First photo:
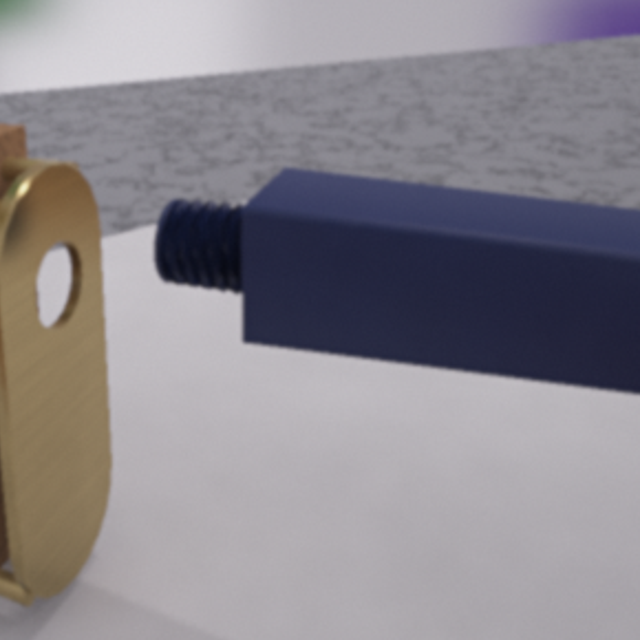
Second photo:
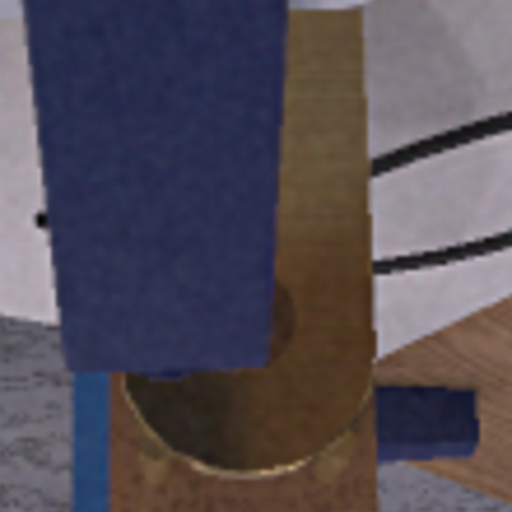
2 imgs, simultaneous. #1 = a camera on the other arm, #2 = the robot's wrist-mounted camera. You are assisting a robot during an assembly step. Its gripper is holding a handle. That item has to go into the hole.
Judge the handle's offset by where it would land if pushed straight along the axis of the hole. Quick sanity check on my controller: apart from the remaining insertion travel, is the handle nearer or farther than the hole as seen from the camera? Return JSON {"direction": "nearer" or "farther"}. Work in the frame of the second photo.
{"direction": "nearer"}
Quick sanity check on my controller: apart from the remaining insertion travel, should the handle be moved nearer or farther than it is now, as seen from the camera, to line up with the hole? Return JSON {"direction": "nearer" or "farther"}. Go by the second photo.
{"direction": "farther"}
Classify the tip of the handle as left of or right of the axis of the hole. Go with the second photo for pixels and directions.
left
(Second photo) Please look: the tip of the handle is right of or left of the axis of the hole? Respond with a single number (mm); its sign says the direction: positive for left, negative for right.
9.7
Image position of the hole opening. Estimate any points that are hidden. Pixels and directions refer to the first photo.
(60, 285)
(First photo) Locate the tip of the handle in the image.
(170, 240)
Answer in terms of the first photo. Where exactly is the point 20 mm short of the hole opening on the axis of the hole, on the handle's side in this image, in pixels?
(160, 302)
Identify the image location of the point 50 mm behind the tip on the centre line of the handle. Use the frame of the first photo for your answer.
(479, 279)
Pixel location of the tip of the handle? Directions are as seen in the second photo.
(165, 325)
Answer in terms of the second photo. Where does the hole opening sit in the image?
(237, 318)
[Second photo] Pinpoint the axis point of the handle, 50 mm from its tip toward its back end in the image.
(160, 142)
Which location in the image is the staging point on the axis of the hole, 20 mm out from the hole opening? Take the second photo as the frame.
(242, 263)
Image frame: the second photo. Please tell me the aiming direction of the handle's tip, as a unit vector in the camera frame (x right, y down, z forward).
[0.01, 0.23, 0.97]
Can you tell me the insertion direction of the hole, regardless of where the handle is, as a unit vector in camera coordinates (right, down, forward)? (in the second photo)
[0.01, 0.23, 0.97]
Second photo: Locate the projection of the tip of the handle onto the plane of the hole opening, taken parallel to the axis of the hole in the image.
(167, 368)
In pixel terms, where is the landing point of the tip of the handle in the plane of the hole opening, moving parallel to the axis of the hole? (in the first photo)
(84, 230)
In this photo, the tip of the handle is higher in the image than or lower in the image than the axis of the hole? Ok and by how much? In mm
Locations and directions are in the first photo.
higher, 10.9 mm
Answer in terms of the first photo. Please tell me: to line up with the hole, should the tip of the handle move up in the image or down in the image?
down
